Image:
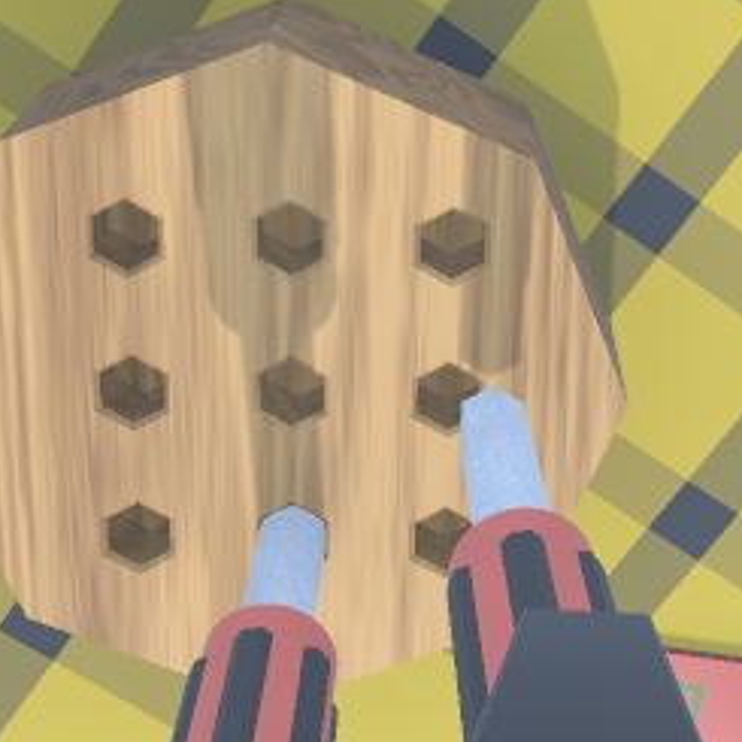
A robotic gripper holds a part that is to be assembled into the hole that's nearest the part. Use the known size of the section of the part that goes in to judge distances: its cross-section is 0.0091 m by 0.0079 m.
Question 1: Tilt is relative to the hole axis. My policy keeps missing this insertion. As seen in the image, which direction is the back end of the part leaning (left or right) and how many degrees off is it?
Right, 4 degrees
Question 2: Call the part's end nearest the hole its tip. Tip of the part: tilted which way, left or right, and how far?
4° to the left
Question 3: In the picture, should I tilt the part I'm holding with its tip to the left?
No
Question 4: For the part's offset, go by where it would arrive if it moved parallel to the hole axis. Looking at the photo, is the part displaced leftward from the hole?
No
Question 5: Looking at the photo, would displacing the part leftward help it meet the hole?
Yes
